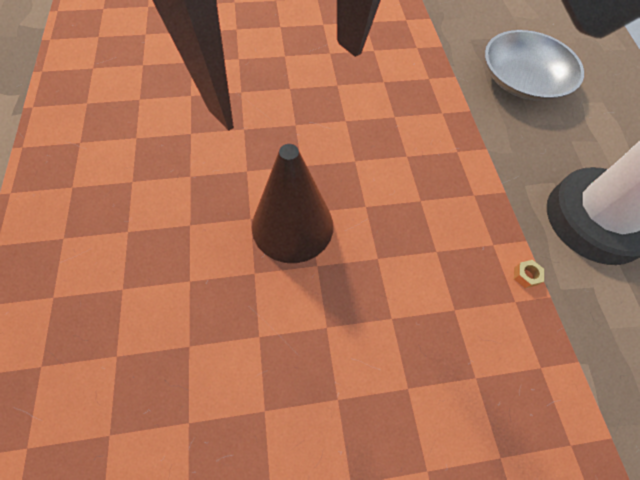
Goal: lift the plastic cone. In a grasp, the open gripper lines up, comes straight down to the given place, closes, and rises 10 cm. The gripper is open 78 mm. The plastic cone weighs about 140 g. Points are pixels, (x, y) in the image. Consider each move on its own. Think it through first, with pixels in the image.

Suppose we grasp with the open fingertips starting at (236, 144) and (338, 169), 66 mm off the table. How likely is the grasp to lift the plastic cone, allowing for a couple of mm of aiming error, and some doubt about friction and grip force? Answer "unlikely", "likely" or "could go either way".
Way in: clear.
The fingers overlap it by 14 mm from their tips.
They only catch its edge, so the first finger pushes it aside.
Answer: unlikely

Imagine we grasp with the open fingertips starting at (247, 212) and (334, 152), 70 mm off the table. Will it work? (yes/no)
Way in: clear.
The fingers overlap it by 28 mm from their tips.
Width at the pads: 28 mm
Once gripped, the pads press on it about 15° from head-on.
Weight: about 140 g
Center of mass: (291, 208), 4 mm horizontally from the middle of where it's gripped
The pads can hold that.
Answer: yes

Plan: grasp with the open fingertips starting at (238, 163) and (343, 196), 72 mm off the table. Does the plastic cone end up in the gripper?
Way in: clear.
The fingers overlap it by 26 mm from their tips.
Width at the pads: 27 mm
Once gripped, the pads press on it about 15° from head-on.
Weight: about 140 g
Center of mass: (291, 208), 3 mm horizontally from the middle of where it's gripped
The pads can hold that.
Answer: Yes.
